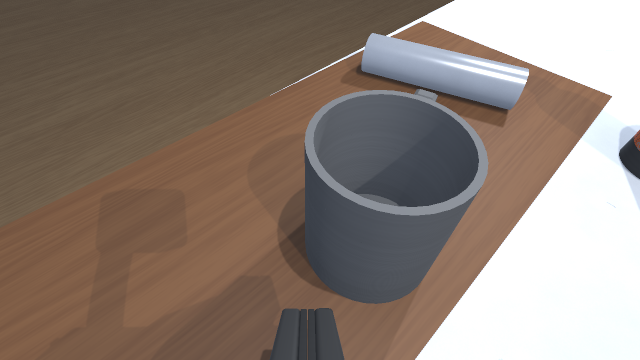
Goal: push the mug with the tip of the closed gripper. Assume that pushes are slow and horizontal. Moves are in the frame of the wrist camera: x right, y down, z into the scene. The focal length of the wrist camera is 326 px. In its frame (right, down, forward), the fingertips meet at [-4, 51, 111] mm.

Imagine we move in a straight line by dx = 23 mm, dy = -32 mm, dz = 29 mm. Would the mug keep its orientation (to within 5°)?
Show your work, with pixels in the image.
The push goes from [307, 329] to [363, 223].
In the image, it goes mostly up.
The center of mass is at [380, 199]. Projected to the push's height, it's at [386, 178].
The push's line passes through the center of mass.
Pushing up, through the center of mass, slides it with almost no turn.
Answer: Yes

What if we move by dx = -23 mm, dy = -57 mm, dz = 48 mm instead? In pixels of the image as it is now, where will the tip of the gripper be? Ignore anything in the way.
[265, 167]

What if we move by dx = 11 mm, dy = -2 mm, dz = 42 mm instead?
[334, 283]

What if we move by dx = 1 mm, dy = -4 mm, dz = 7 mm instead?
[311, 308]

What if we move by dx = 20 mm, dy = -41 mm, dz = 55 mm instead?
[351, 199]
